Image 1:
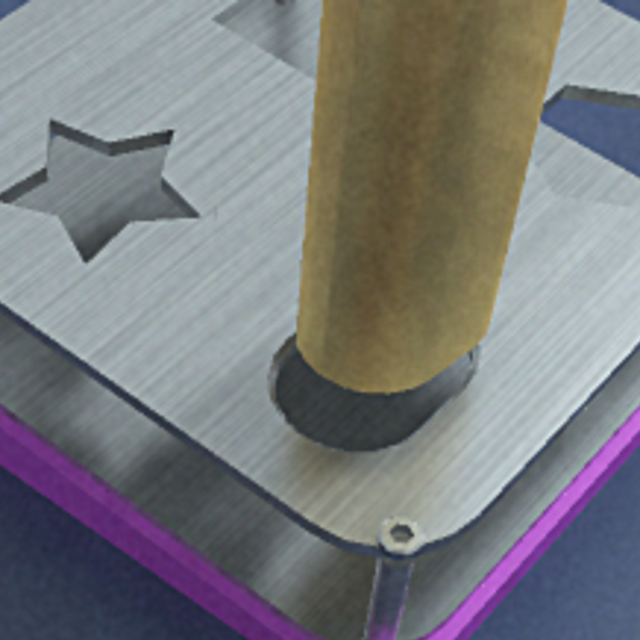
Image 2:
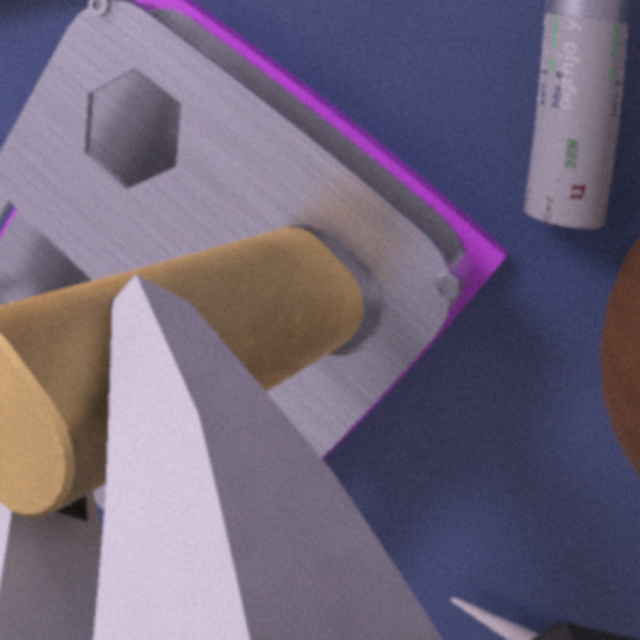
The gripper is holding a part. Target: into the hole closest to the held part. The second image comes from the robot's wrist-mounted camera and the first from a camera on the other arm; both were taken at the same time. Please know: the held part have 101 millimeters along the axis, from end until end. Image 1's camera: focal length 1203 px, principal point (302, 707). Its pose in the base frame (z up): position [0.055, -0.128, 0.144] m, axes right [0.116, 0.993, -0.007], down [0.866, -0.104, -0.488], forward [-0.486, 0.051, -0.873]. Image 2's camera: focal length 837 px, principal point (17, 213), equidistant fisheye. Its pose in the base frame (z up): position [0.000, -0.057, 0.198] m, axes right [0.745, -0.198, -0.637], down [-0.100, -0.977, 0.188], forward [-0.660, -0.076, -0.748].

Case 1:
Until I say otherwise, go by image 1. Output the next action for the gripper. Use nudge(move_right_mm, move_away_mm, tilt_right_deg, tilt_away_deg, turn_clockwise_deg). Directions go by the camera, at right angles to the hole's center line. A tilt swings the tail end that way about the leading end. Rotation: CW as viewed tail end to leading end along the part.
nudge(-1.9, -1.1, 0, -7, -4)
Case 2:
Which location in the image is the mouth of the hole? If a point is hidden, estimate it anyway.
(375, 363)
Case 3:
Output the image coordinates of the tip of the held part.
(394, 329)
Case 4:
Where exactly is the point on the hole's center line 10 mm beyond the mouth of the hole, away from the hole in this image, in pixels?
(382, 313)
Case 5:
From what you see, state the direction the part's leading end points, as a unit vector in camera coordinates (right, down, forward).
[-0.07, 0.55, 0.83]
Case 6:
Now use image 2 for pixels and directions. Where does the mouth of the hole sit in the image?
(319, 290)
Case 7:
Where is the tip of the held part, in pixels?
(307, 287)
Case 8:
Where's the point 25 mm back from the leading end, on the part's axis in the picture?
(257, 310)
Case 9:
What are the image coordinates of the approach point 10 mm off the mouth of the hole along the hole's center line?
(306, 300)
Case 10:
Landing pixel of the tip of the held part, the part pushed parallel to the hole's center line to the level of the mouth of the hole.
(315, 282)
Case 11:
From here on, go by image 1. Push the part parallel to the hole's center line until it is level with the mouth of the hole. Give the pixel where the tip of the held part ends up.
(389, 360)
